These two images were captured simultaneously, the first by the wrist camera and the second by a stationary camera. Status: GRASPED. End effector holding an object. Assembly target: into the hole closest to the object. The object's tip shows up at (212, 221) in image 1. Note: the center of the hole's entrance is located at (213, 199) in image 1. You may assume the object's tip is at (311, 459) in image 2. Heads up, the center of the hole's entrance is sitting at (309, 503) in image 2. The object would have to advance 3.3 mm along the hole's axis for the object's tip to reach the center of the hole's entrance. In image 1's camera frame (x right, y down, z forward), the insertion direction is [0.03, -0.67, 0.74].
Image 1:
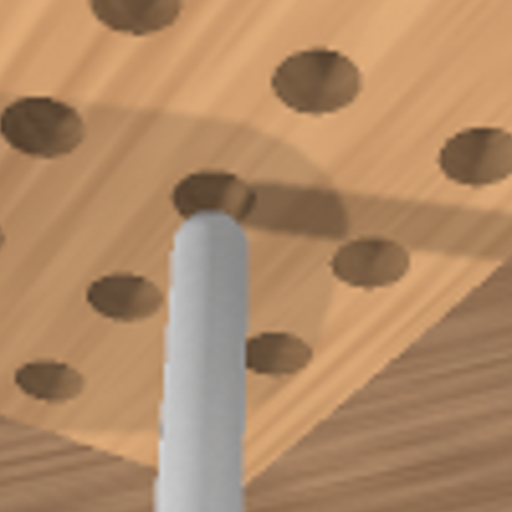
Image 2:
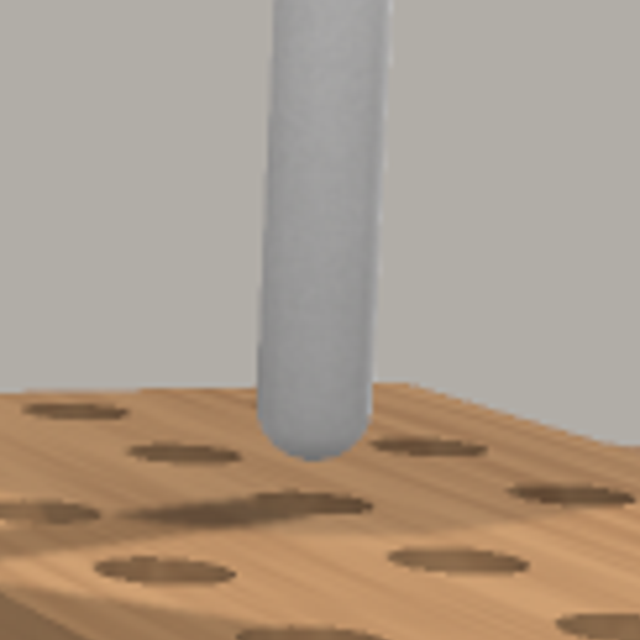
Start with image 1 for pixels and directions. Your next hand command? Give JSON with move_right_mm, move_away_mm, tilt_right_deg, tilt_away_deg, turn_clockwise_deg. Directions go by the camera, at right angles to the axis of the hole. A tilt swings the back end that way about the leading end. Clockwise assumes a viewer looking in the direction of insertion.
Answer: {"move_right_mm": 0.0, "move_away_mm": 0.0, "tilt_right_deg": 0, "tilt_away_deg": 0, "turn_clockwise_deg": 0}
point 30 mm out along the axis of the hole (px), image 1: (203, 417)
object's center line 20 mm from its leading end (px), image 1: (205, 364)
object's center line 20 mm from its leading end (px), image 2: (323, 193)
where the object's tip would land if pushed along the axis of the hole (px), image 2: (309, 503)
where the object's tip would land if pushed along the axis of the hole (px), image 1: (213, 199)
